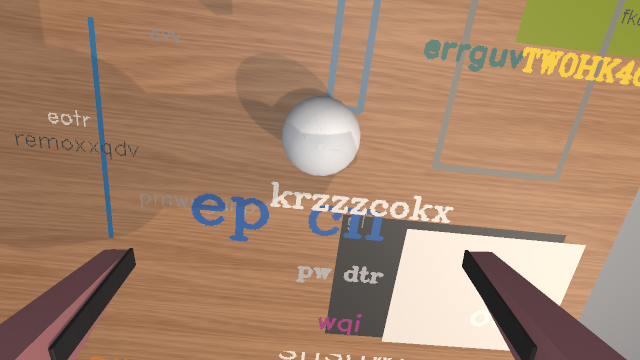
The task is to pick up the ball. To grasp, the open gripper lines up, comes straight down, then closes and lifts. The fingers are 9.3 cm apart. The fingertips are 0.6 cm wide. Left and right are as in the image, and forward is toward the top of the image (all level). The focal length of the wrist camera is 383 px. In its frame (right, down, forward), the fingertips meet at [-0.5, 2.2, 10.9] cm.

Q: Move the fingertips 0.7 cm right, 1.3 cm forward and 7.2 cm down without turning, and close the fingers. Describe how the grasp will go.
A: It's held firmly, and lifts cleanly.

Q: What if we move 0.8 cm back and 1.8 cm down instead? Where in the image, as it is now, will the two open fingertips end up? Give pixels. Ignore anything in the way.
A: [162, 247] and [439, 249]

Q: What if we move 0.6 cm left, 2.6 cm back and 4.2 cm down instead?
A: [175, 252] and [402, 254]

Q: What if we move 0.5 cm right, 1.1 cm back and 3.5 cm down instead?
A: [193, 229] and [438, 230]

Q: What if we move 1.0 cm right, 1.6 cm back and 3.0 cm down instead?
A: [204, 247] and [454, 248]

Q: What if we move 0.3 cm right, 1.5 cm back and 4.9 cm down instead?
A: [198, 220] and [420, 222]
